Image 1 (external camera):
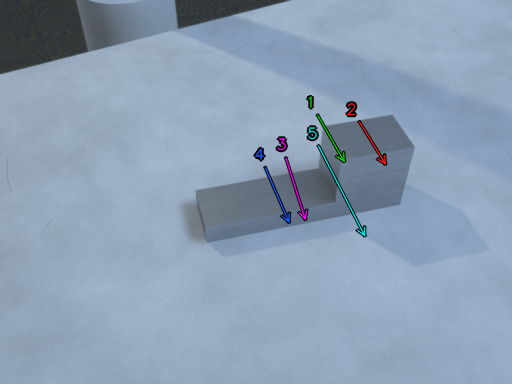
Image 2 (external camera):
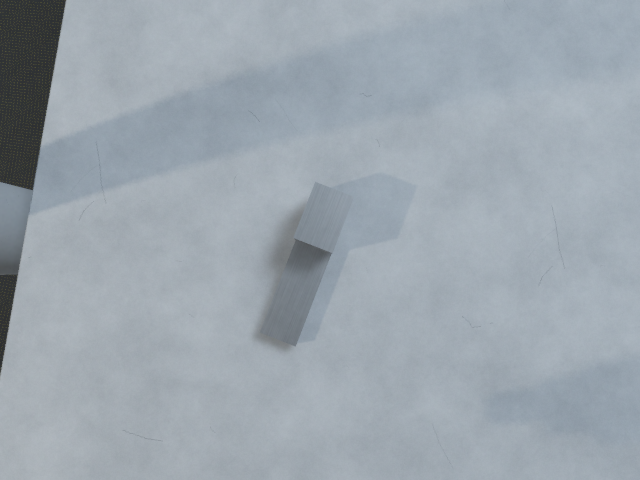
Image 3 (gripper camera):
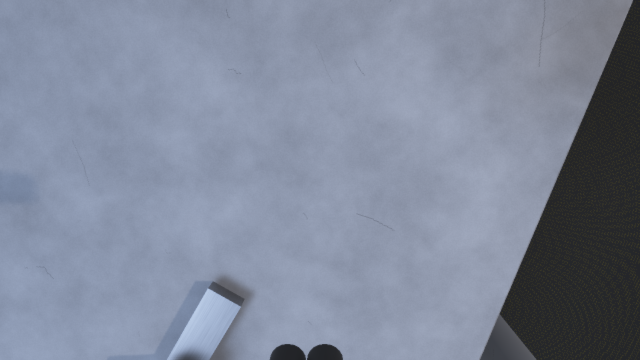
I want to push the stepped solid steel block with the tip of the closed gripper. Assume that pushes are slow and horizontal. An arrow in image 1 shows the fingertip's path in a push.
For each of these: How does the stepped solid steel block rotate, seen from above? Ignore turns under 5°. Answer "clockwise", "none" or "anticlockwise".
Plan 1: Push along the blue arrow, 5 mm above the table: anticlockwise
